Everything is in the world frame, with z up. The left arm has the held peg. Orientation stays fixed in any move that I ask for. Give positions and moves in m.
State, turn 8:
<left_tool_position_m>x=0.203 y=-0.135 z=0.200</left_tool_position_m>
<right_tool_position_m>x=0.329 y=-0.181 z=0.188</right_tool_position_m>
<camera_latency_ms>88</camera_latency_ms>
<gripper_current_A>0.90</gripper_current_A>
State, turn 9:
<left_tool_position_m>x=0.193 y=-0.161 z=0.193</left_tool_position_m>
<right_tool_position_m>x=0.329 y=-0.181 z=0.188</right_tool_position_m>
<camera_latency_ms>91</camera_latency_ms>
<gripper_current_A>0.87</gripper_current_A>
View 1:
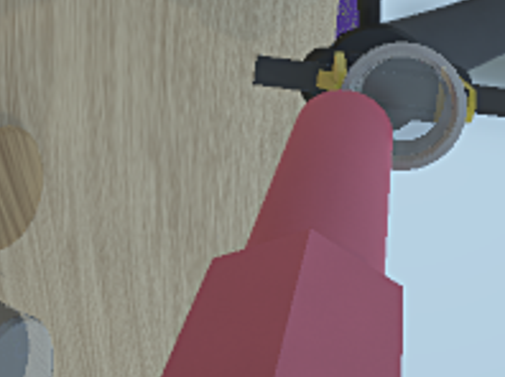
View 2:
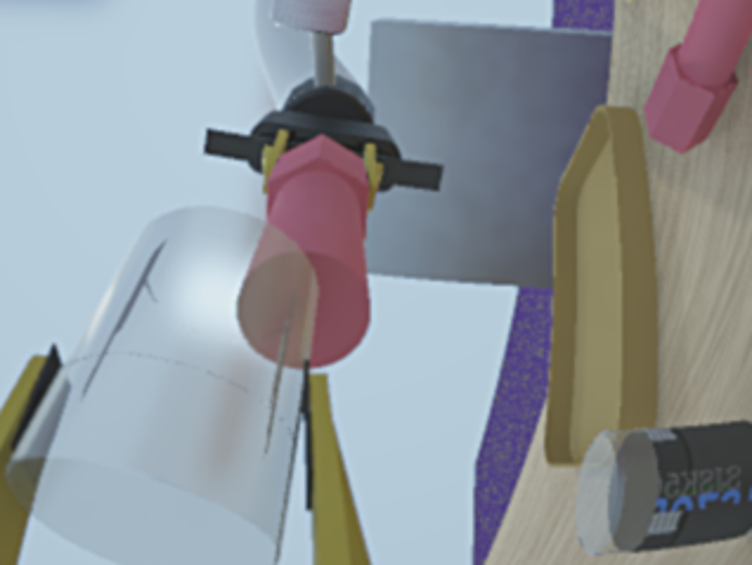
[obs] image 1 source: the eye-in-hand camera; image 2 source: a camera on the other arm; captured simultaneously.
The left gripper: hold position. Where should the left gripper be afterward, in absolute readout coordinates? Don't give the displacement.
x=0.193 y=-0.161 z=0.193
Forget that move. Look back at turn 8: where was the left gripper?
x=0.203 y=-0.135 z=0.200
